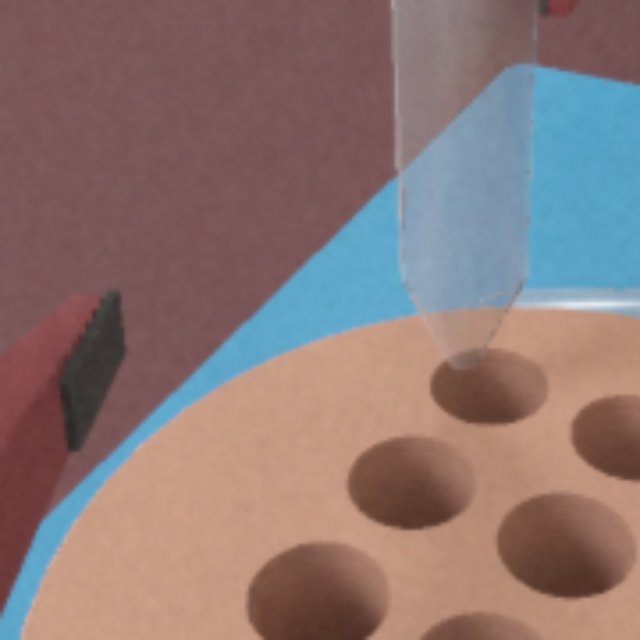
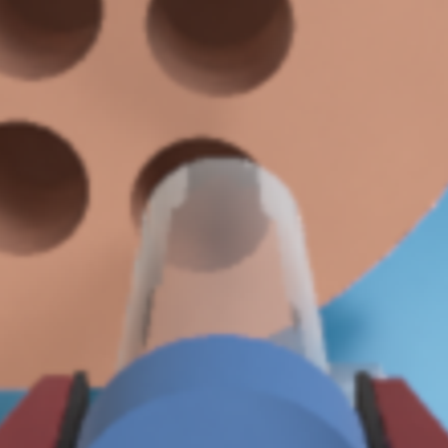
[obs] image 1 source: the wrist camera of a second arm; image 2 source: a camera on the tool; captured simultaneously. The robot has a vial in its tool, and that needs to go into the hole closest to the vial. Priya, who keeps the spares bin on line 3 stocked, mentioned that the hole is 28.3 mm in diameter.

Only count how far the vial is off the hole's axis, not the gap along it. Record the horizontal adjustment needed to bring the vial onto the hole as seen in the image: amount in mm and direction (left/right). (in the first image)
6.0 mm right

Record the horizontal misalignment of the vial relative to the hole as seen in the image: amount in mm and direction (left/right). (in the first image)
6.0 mm left

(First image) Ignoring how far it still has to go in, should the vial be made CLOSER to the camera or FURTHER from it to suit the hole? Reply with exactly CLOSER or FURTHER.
FURTHER

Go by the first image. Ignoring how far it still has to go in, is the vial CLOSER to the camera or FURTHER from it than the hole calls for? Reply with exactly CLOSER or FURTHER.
CLOSER

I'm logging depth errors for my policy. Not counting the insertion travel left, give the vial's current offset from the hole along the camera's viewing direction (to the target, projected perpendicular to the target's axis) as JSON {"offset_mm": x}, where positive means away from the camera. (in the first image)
{"offset_mm": -4.2}
